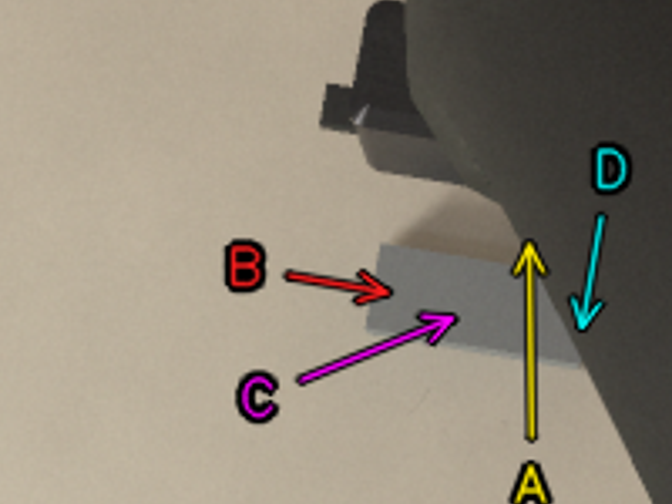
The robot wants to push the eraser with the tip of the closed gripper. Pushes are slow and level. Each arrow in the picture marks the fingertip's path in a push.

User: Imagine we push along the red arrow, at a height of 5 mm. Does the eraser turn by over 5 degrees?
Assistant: No.
